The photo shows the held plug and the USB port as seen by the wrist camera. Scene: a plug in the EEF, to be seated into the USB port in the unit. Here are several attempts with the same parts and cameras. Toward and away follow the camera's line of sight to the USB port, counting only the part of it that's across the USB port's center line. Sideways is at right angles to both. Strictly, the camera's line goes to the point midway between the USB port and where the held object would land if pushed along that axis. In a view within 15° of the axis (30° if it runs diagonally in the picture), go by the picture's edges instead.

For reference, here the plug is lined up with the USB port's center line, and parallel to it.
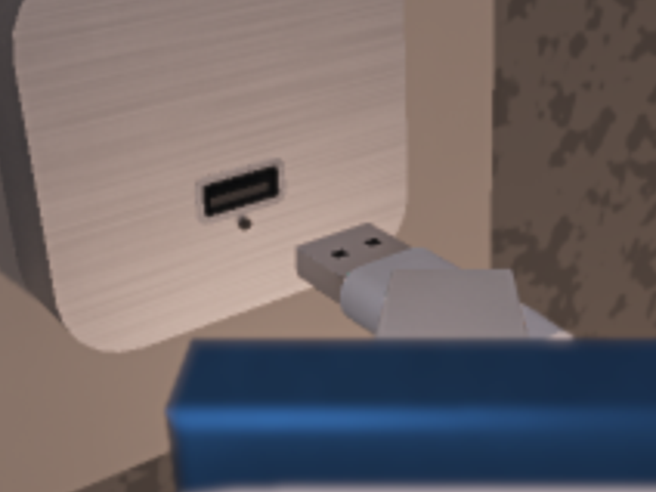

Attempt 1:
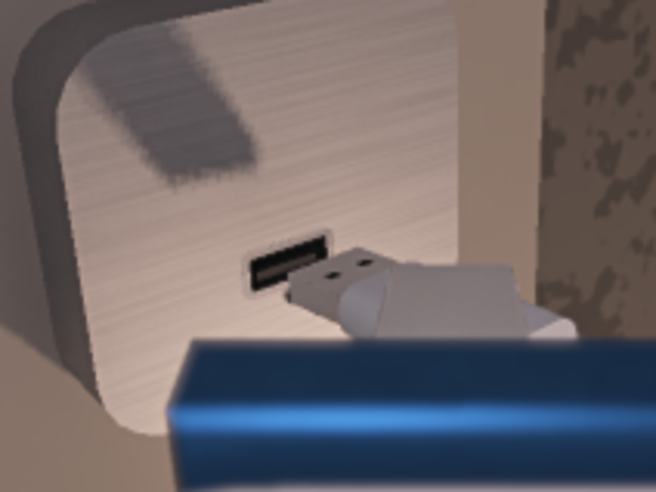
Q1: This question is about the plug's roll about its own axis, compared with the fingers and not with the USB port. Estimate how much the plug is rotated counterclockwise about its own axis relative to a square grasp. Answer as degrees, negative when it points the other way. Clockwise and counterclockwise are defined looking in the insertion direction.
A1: 0

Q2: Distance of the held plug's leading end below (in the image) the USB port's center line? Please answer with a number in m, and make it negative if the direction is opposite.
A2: -0.0015

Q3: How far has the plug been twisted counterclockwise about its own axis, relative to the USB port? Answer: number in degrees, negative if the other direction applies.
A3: 0

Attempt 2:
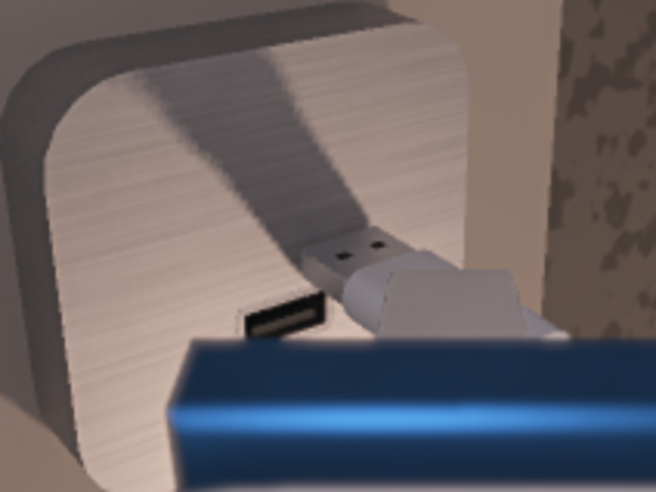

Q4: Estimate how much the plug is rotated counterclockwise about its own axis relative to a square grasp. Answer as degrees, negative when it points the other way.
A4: 0

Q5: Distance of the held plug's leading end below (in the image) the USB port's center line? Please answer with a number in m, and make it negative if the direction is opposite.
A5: -0.0115

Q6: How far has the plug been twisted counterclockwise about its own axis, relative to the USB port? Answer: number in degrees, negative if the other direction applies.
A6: 2

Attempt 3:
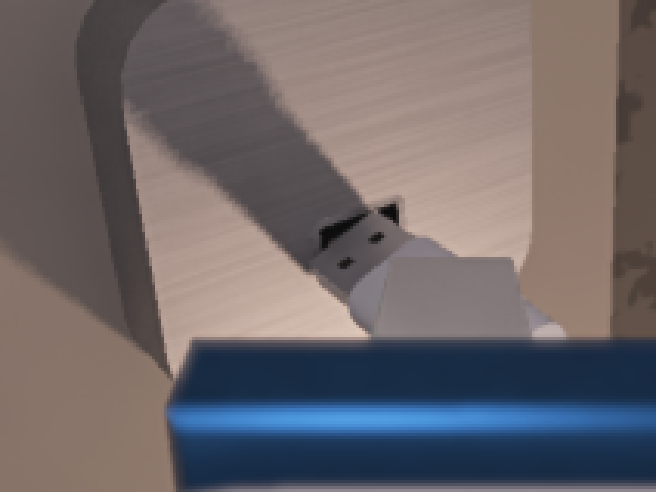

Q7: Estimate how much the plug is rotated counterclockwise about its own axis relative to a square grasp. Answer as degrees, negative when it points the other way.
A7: 26

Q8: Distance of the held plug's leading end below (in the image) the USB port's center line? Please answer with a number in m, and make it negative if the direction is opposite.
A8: 0.0028

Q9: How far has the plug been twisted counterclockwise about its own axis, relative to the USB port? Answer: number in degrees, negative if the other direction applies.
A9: 23

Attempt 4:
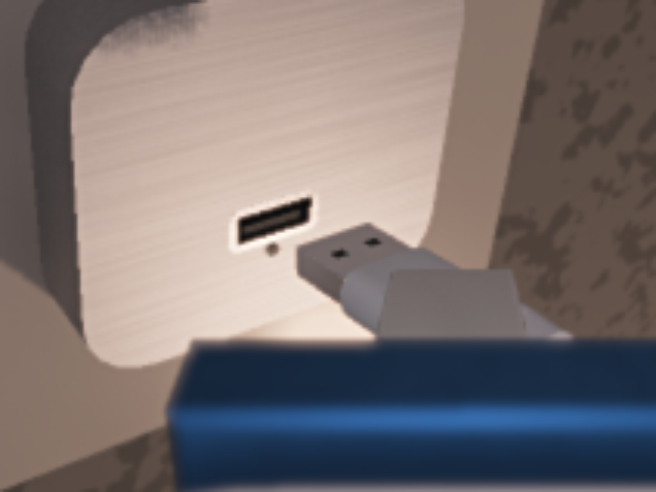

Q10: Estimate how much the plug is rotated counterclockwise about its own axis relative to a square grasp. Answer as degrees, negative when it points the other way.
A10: 0

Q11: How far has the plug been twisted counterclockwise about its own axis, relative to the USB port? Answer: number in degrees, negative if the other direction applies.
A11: 0

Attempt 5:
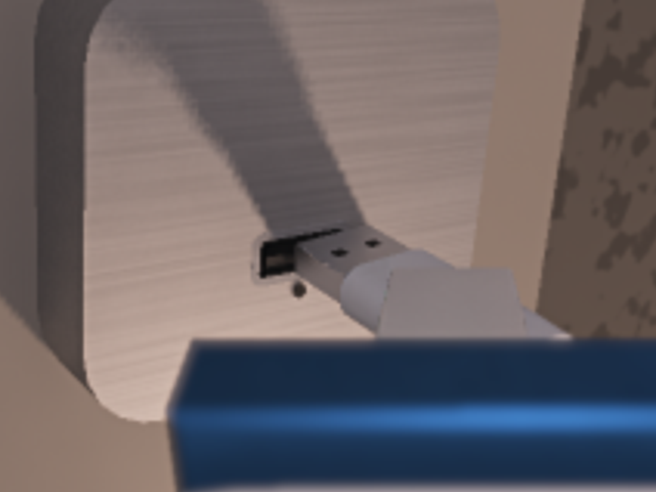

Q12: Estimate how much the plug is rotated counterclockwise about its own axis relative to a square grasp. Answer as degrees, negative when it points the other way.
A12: -3

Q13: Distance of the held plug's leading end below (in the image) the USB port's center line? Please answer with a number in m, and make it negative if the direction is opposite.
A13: -0.0026

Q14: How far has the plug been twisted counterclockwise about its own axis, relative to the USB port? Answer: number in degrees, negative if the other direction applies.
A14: 5

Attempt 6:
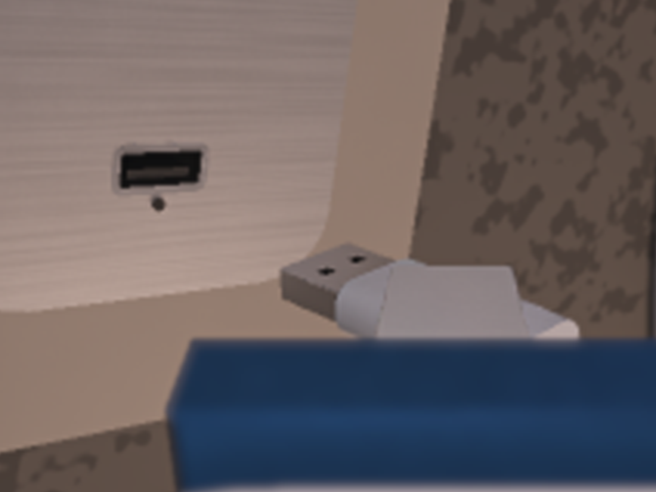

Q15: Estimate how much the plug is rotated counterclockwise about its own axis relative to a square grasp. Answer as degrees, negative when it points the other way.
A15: -2

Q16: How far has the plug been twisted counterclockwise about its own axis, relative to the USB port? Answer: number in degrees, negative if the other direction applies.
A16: 10

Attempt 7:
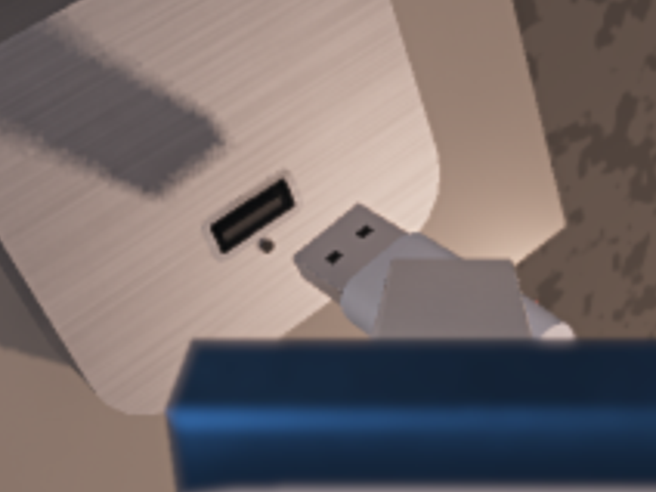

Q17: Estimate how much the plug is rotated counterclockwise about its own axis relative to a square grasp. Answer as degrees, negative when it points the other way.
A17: 24

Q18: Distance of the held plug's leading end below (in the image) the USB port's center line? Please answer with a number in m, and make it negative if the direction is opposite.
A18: -0.0028

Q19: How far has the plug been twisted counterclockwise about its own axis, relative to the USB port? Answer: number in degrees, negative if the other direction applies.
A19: 6
